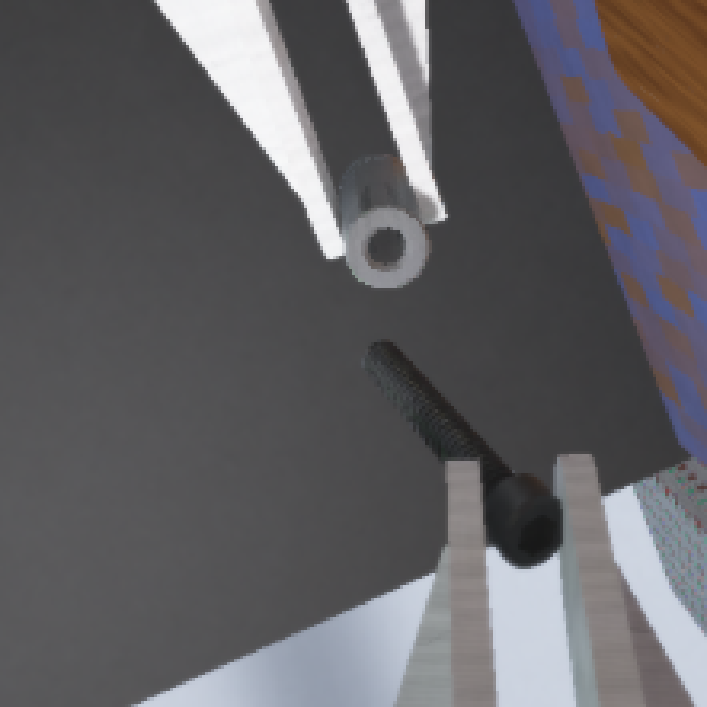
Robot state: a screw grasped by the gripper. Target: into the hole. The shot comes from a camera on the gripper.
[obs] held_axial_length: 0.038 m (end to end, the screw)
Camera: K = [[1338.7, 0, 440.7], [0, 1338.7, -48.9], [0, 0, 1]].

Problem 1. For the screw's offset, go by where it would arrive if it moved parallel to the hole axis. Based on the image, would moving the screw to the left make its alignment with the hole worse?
Yes
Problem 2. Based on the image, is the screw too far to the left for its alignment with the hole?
Yes
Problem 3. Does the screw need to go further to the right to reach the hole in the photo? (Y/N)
Y
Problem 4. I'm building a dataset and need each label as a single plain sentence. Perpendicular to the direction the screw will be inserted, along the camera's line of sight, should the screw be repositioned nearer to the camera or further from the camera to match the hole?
It should be repositioned nearer to the camera.
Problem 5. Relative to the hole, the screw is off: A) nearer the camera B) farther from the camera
B
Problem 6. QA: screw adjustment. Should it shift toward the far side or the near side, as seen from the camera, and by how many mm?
Near side, 3.5 mm
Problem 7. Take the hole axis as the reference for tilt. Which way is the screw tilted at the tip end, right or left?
Left
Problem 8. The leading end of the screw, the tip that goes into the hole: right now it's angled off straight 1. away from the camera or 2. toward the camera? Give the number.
2
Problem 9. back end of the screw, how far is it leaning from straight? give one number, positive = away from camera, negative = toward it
+7°
